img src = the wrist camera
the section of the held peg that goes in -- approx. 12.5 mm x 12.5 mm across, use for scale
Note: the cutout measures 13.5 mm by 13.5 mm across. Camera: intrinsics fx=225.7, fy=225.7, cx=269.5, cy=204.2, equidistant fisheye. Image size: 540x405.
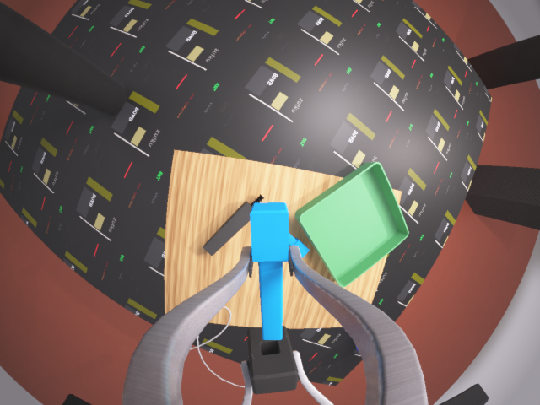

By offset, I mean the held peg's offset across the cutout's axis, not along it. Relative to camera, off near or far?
Near
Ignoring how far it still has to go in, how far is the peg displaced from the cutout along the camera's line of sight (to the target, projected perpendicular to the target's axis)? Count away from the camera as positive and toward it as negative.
-5.4 mm
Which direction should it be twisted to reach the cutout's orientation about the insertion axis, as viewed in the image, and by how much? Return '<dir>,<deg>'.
counterclockwise,8
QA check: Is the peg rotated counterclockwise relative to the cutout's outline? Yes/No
No
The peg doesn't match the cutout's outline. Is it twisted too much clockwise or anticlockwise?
clockwise
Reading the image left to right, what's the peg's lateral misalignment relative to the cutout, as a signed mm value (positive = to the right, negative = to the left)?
+2.1 mm
